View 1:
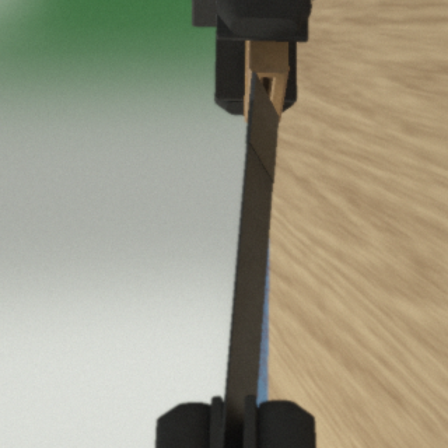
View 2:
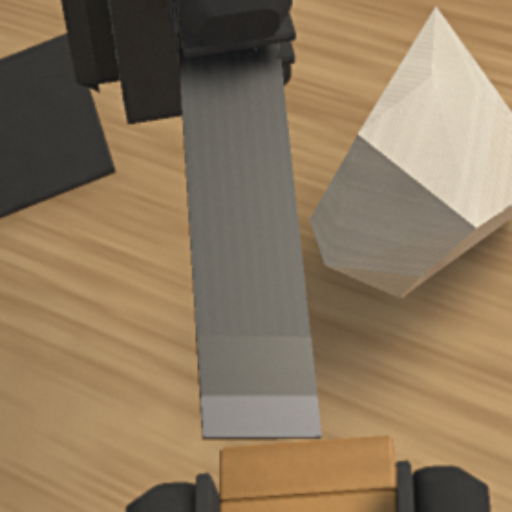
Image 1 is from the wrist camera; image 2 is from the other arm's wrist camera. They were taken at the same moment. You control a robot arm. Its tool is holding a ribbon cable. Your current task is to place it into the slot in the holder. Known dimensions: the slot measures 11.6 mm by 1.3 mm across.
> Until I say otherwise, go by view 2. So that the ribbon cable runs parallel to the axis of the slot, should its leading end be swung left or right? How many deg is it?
Left, 4 degrees

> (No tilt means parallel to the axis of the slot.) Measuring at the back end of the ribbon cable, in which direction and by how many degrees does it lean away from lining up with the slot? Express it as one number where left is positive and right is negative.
+4°

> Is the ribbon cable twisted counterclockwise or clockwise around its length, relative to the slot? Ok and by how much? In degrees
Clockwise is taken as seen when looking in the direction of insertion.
Counterclockwise, 19 degrees

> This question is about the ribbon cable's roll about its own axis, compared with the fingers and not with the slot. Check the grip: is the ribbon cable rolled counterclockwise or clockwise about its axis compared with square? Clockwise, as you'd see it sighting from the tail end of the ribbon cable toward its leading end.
Counterclockwise

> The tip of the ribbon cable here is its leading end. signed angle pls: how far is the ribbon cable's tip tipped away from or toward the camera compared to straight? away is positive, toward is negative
+4°

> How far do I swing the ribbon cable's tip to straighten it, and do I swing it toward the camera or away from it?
4°, toward the camera

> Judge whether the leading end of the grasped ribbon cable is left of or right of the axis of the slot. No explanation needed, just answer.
Left

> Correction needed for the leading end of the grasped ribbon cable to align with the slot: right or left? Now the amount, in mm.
Right, 4.1 mm

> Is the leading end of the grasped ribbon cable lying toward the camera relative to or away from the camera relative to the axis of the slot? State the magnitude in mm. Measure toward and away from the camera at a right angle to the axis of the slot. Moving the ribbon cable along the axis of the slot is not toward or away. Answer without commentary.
Away, 0.2 mm

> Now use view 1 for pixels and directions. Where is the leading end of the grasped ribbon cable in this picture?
x=265, y=95

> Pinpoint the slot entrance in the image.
x=265, y=99

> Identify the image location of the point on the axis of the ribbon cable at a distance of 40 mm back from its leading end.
x=241, y=395

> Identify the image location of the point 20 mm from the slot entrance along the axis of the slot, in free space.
x=264, y=240

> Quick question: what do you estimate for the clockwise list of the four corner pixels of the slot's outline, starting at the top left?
x=263, y=78, x=273, y=78, x=267, y=119, x=258, y=119

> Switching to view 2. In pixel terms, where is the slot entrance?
x=308, y=451

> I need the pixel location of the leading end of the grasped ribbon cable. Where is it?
x=262, y=438

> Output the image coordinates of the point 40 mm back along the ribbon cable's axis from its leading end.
x=231, y=75

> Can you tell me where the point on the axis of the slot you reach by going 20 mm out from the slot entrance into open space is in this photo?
x=302, y=260

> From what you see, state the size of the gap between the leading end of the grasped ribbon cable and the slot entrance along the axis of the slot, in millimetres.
1.5 mm

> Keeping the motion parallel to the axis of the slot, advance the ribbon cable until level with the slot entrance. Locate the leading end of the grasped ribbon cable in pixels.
x=262, y=453

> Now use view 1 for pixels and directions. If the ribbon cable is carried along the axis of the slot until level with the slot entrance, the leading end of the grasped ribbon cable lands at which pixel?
x=265, y=84
